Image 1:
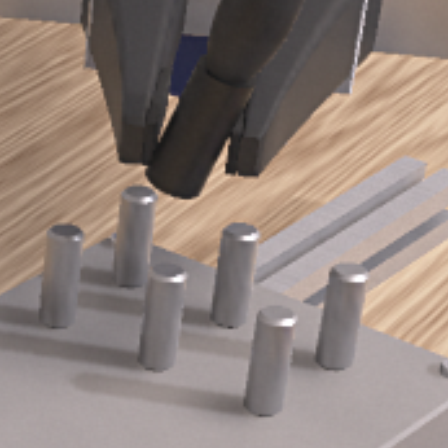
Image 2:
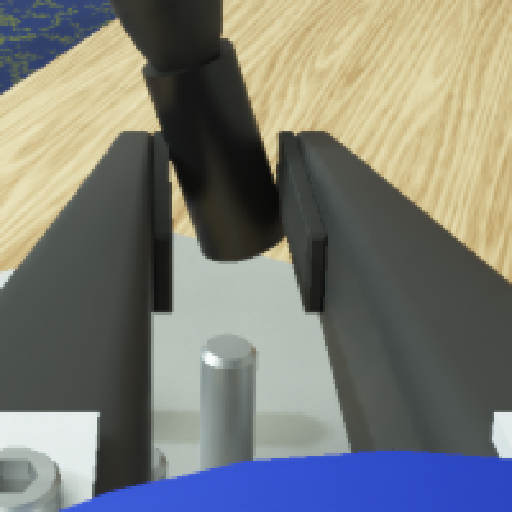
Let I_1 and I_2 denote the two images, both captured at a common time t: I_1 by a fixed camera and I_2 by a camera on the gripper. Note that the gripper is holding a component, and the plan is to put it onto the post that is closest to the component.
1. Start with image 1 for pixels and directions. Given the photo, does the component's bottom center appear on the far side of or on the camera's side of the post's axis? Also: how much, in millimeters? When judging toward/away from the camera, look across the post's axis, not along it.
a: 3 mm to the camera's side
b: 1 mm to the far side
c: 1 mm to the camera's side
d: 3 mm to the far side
d
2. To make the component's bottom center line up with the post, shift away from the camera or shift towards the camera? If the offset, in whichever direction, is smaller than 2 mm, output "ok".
Towards
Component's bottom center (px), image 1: (172, 182)
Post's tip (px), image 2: (228, 346)
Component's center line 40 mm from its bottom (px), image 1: (258, 9)
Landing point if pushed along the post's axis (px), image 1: (161, 263)
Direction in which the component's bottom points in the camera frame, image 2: [0.30, 0.93, 0.23]
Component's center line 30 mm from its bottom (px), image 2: (178, 29)
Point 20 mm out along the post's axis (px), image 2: (231, 216)
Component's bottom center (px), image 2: (245, 239)
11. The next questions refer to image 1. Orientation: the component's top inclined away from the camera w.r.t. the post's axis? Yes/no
No
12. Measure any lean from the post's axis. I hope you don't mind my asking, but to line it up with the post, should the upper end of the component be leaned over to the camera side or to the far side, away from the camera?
Far side
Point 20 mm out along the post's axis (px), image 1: (179, 180)
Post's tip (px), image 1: (168, 270)
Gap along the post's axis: 18 mm
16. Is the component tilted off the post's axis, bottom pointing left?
Yes
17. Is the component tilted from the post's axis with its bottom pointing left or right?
Left
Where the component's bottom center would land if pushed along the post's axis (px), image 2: (241, 358)
